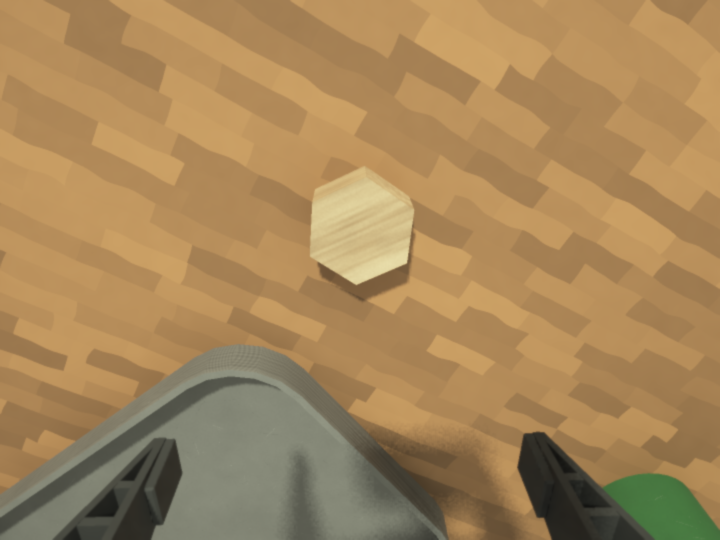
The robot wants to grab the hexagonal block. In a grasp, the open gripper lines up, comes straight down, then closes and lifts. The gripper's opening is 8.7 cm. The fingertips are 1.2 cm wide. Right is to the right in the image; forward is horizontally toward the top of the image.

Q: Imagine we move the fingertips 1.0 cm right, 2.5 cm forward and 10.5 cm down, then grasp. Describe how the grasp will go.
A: It's held firmly, and lifts cleanly.
